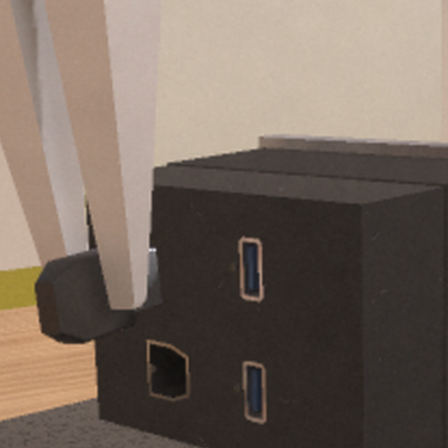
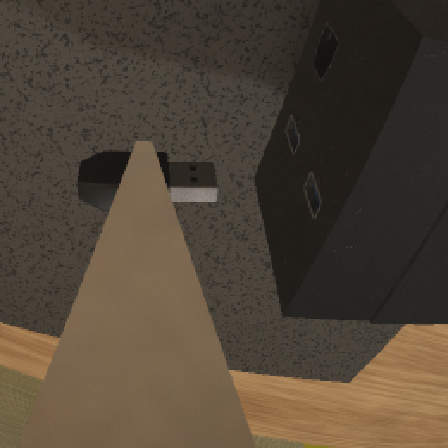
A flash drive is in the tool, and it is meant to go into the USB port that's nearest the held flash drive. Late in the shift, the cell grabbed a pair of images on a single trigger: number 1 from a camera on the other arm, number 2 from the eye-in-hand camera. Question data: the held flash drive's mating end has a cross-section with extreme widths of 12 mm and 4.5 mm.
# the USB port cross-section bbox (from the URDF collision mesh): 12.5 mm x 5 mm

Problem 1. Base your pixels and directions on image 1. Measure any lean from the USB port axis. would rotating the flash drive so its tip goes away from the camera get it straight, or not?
no
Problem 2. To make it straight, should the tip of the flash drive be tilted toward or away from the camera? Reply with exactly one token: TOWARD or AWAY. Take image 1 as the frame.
TOWARD
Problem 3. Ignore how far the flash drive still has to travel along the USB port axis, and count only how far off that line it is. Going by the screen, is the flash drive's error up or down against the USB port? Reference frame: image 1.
The error is up on the screen.
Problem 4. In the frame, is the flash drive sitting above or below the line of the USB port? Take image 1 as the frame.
Above
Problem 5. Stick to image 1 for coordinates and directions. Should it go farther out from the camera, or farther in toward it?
Farther in toward the camera, 1.2 mm.
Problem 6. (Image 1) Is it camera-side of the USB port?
No.
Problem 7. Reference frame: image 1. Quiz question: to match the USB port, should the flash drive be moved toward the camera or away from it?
Toward it
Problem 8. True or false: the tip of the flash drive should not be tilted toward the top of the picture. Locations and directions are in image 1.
True
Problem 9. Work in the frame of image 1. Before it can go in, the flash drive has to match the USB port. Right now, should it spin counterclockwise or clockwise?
clockwise
